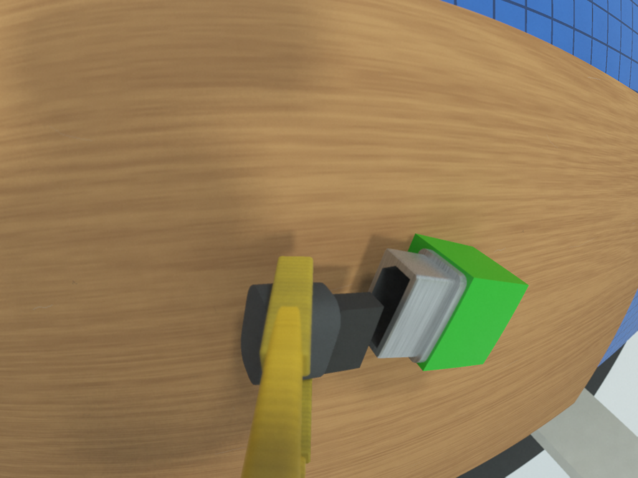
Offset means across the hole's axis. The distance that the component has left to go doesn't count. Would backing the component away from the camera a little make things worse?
Yes

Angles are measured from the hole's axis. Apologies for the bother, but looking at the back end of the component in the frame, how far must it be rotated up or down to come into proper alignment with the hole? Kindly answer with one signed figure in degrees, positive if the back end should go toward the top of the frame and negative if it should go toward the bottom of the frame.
+7.5°

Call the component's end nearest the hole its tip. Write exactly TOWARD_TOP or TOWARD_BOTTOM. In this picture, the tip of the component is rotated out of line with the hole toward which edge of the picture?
TOWARD_TOP

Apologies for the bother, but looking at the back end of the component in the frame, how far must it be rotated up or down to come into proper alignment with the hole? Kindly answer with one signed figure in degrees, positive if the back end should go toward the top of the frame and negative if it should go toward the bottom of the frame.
+7.5°

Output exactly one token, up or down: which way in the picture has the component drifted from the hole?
down
